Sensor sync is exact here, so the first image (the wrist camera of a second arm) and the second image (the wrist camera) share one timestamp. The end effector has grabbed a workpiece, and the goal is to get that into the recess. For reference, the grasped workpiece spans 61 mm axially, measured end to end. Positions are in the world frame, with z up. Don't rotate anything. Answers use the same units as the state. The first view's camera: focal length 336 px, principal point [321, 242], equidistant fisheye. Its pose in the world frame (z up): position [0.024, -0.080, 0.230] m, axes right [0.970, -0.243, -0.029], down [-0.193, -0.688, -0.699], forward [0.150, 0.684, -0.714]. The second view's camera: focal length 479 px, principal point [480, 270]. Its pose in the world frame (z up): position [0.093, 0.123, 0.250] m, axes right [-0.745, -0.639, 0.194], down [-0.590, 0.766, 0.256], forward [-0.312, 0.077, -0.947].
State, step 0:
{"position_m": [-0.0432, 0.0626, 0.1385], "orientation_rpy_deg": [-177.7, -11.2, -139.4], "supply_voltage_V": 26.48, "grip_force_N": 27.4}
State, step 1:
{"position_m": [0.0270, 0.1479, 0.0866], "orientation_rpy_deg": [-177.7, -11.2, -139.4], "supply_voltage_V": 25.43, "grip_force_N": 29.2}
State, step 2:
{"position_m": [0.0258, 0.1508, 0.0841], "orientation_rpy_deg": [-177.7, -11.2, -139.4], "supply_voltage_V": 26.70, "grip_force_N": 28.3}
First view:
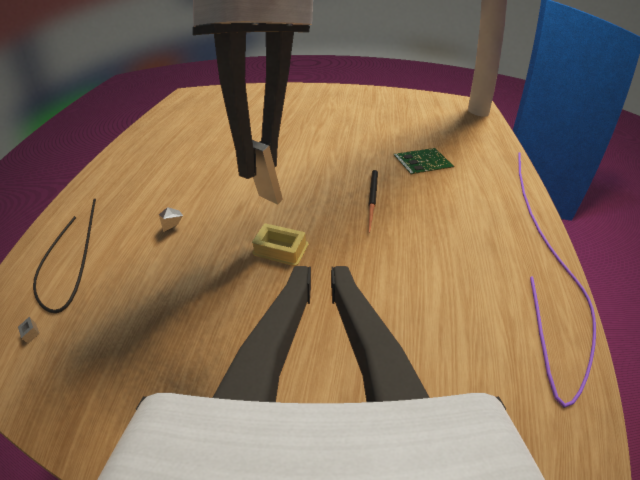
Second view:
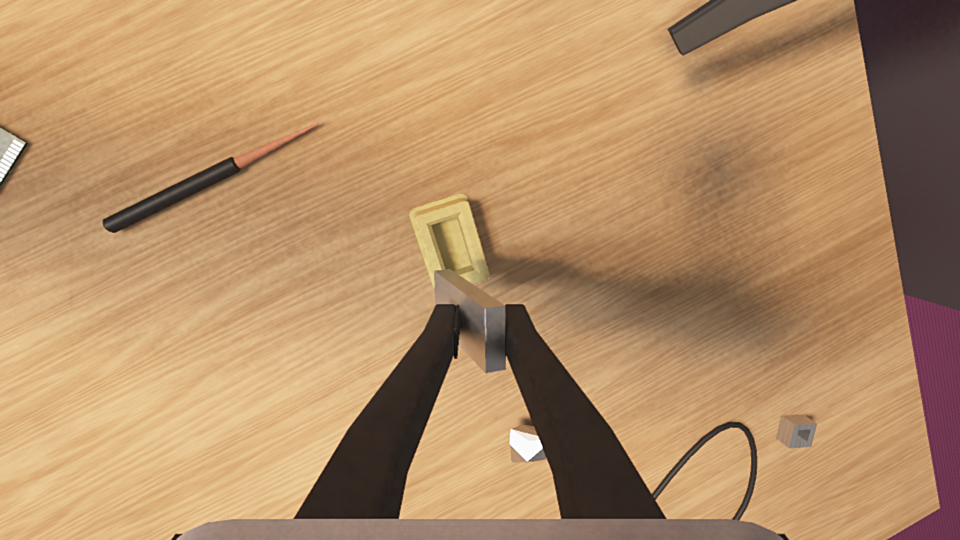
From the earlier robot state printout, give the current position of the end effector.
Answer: [0.0258, 0.1508, 0.0841]
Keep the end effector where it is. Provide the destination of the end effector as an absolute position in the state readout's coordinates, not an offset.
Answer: [0.0258, 0.1508, 0.0841]
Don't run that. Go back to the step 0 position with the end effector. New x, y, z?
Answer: [-0.0432, 0.0626, 0.1385]
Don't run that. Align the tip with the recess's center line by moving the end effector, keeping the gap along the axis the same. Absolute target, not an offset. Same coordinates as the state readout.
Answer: [0.0264, 0.1346, 0.0841]
